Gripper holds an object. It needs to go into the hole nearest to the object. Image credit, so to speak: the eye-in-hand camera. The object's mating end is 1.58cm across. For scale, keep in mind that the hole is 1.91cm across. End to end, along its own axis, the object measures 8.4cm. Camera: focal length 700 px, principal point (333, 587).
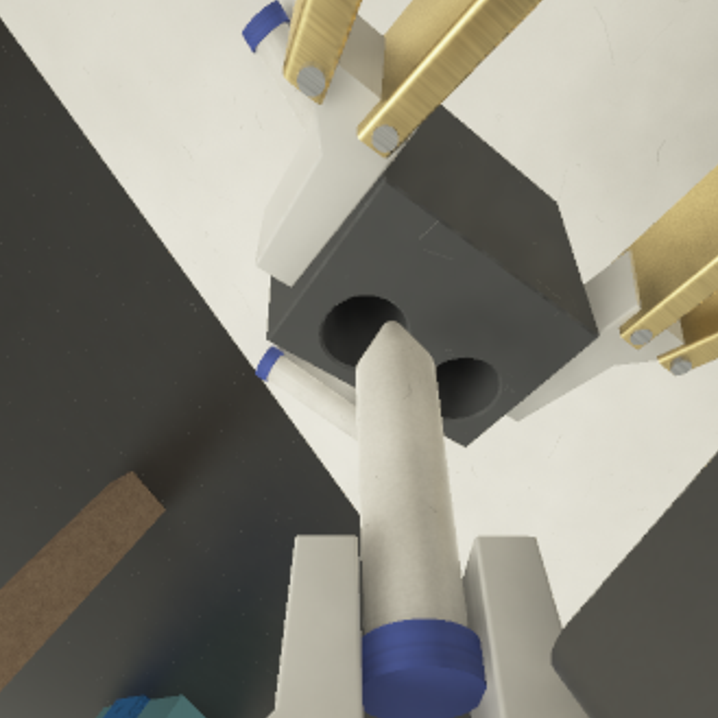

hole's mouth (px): (364, 335)
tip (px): (391, 329)
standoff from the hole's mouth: 6.1 mm
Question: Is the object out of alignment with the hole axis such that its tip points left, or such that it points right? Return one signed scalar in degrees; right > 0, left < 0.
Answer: 0
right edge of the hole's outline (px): (407, 331)
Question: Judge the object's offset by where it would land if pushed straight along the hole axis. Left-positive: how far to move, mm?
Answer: 5.9 mm
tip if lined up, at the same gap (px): (365, 353)
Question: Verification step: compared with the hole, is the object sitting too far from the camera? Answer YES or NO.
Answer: NO
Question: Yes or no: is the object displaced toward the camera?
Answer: Yes
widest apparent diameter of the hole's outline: 86 px
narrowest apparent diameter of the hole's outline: 71 px
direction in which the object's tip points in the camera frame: [0.00, -0.83, 0.55]
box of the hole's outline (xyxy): [322, 297, 407, 369]
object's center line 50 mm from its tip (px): (406, 513)
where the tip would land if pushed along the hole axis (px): (390, 310)
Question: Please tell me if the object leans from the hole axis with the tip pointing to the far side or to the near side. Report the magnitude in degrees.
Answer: far side, 1°
